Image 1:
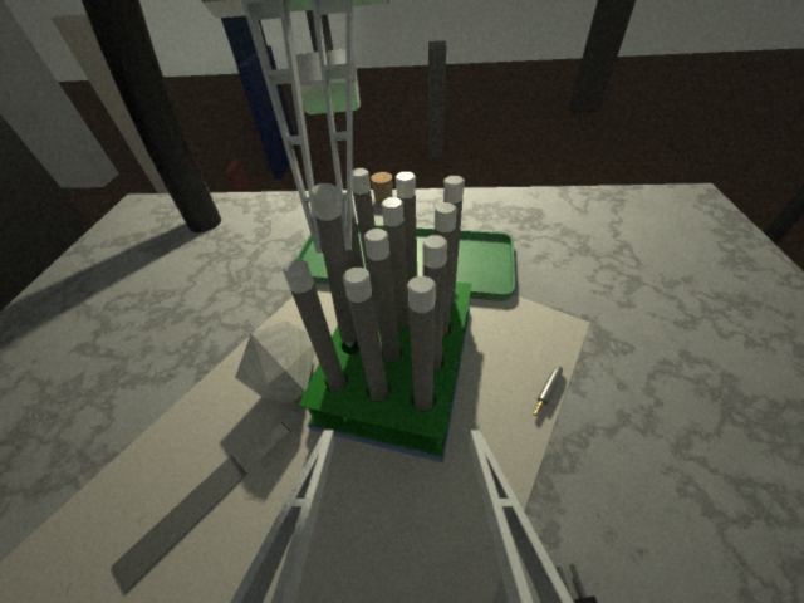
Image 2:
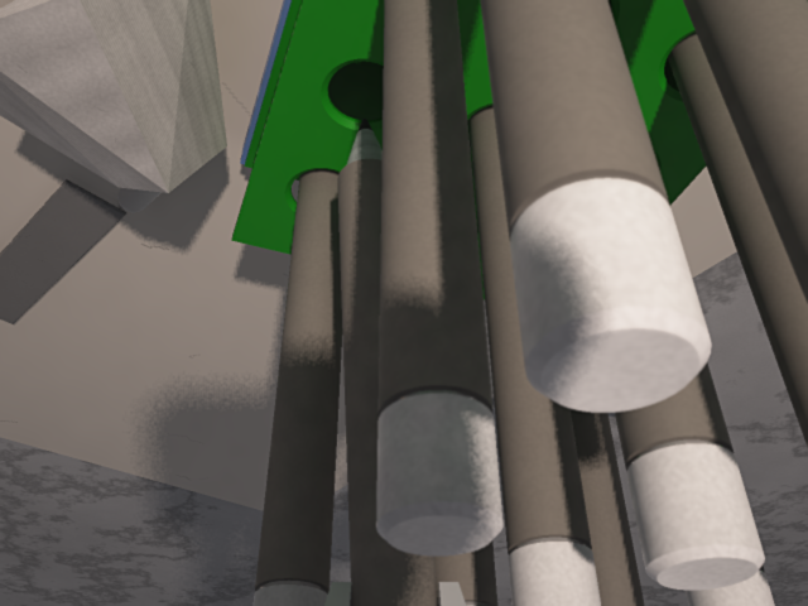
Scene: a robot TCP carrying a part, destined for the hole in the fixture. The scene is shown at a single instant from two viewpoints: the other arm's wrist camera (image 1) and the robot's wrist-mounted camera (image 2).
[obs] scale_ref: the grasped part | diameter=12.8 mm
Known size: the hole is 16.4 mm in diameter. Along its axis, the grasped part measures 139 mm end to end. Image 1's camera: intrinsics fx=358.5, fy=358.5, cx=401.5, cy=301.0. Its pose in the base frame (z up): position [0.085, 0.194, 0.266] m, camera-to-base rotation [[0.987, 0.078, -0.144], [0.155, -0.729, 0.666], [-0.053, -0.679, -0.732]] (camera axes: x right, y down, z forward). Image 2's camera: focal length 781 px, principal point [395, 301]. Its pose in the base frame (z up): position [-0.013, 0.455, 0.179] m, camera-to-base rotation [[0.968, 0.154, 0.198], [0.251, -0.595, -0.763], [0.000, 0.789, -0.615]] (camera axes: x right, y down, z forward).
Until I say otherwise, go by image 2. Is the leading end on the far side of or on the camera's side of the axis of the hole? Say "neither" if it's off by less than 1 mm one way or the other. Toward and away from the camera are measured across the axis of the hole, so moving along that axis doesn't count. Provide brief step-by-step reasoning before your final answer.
Image 2: leading end at [364, 121], hole at [364, 96]
Image 1: leading end at [350, 347], hole at [351, 345]
Let g be the gap along the axis, d the offset away from image 2's camera, and s the offset to the right in image 2
s ≈ 0.2 mm
In image 2 it looks 5.2 mm out along the axis: 0.61 g + 0.79 d = 5.2
In image 1 it looks -2.0 mm out along the axis: 0.61 g - 0.77 d - 0.21 s = -2.0
Solving: g = 2.6 mm, d = 4.6 mm
Answer: far side
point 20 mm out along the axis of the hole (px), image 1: [347, 329]
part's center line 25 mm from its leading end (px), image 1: [347, 329]
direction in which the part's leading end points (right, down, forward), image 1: [-0.02, 0.63, 0.77]
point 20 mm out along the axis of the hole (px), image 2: [362, 158]
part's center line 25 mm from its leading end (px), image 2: [370, 207]
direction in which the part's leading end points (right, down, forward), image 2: [-0.07, -0.83, 0.56]
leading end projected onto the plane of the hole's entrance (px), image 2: [365, 113]
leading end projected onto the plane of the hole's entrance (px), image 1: [351, 349]

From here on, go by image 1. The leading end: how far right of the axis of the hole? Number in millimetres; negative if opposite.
-1.0
